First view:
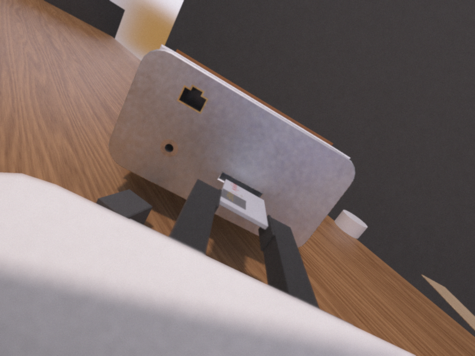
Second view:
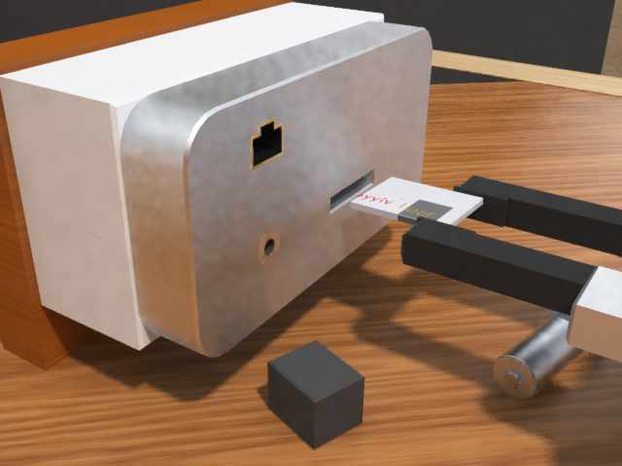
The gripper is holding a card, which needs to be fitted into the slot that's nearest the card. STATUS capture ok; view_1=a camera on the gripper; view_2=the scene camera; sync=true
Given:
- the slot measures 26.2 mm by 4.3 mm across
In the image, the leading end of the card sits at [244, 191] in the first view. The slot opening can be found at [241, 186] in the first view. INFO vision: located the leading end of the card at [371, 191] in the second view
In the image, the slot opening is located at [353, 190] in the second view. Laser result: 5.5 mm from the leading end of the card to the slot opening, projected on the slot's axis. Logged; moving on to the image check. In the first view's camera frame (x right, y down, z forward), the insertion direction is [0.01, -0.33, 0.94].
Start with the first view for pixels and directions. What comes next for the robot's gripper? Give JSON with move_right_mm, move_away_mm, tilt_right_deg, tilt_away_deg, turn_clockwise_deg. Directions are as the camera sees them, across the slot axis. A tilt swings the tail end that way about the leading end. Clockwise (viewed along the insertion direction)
{"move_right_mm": -1.7, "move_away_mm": -0.7, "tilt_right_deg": 2, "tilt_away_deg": 4, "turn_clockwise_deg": 0}
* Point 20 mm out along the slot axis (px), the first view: [241, 201]
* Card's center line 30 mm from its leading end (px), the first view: [242, 213]
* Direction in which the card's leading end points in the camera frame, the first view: [0.05, -0.27, 0.96]
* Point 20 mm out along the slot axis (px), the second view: [410, 206]
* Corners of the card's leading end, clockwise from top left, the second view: [349, 201], [391, 176], [391, 182], [349, 207]
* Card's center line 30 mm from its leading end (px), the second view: [459, 213]
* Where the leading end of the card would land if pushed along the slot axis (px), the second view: [356, 187]
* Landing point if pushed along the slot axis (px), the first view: [244, 187]
